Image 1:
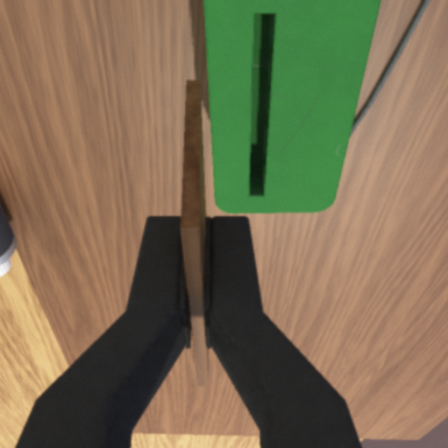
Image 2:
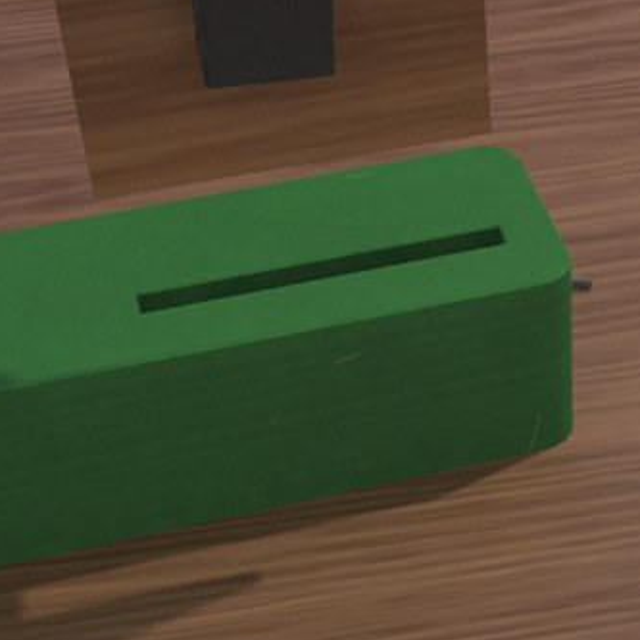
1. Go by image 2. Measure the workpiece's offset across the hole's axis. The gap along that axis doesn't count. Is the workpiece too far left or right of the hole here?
left
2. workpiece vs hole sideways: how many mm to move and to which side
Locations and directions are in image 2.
2 mm, right
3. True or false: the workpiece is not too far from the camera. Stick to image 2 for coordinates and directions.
True
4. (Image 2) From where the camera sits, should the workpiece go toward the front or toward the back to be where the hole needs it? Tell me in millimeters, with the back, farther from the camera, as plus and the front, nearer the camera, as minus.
+17 mm
